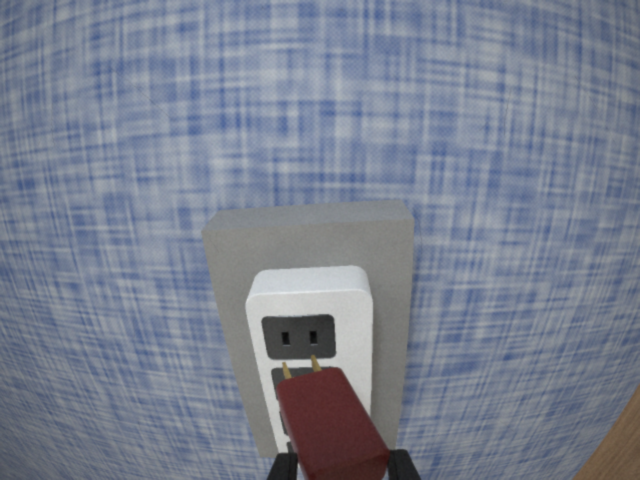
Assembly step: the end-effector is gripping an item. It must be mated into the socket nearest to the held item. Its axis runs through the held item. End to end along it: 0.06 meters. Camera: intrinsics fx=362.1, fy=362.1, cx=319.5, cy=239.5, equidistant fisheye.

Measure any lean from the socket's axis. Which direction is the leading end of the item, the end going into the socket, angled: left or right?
left

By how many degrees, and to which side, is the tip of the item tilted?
19.3° to the left

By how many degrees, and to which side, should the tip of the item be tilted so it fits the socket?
19.3° to the right

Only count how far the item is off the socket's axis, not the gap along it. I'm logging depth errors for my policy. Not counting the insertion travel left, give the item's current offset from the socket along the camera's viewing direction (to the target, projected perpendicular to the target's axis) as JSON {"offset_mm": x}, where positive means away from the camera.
{"offset_mm": 3.0}

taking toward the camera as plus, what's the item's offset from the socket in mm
-3.0 mm
